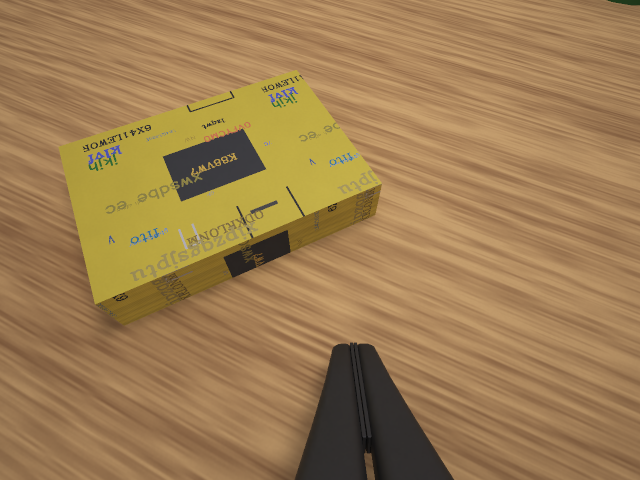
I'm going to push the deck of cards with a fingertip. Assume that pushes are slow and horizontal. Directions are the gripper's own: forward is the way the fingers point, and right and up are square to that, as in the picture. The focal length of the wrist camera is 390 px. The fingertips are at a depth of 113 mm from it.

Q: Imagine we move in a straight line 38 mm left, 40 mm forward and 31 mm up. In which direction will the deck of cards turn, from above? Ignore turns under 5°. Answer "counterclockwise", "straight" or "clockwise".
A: straight
